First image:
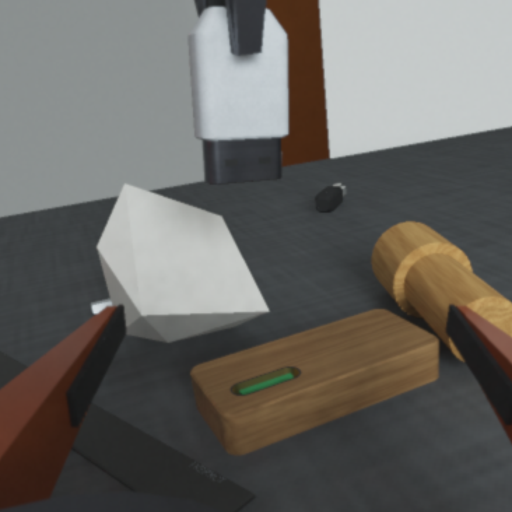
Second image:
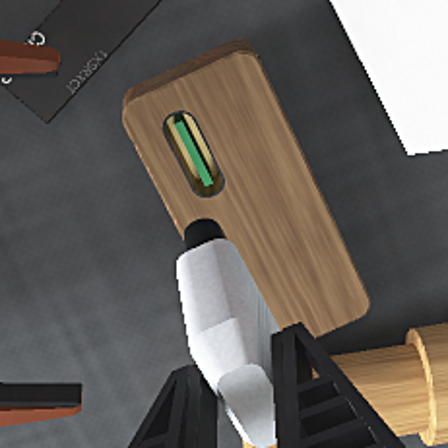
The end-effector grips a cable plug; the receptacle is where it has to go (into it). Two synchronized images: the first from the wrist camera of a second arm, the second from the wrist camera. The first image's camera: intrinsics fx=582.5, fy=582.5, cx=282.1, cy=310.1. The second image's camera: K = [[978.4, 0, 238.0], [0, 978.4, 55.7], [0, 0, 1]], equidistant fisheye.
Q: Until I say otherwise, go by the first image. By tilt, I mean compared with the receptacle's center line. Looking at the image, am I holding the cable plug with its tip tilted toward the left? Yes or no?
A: Yes
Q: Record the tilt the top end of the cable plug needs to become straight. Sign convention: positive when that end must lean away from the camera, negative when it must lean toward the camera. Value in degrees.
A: -3°
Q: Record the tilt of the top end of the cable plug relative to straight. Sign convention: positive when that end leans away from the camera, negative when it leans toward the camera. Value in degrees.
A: 3°
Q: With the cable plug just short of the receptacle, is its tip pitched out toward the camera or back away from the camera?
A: Out toward the camera
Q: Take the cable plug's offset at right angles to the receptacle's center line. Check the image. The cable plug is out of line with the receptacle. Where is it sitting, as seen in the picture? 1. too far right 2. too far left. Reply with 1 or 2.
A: 1
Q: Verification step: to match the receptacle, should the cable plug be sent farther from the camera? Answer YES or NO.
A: NO
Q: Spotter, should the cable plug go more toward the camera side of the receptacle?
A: Yes
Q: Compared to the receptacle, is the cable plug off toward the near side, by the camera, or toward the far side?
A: Toward the far side, 2.2 mm.
